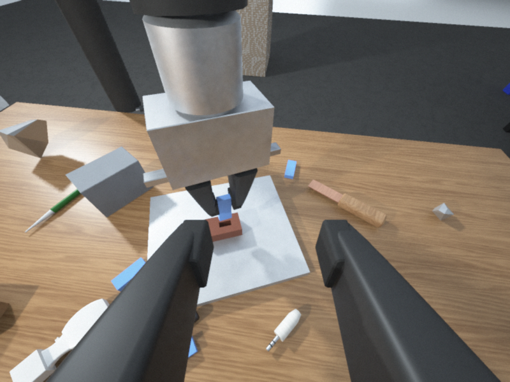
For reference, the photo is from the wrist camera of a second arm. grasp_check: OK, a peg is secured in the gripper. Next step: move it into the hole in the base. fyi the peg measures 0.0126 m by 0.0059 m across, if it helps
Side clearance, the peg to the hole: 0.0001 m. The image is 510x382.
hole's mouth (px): [225, 223]
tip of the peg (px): [224, 217]
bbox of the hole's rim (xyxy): [218, 220, 231, 227]
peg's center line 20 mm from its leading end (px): [224, 205]
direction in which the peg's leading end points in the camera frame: [-0.08, 0.66, 0.75]
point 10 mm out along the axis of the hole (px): [224, 219]
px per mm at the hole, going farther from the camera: 0.8
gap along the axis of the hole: 1.37 cm
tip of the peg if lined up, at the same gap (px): [223, 217]
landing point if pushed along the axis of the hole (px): [226, 223]
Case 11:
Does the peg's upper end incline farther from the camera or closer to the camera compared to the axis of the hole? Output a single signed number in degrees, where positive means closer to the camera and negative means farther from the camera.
-3
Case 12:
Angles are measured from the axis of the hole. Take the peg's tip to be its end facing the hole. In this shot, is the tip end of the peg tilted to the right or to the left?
It's tilted to the left.
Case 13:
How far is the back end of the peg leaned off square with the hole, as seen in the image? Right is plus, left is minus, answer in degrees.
4°
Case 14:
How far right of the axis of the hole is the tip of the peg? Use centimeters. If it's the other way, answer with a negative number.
0.11
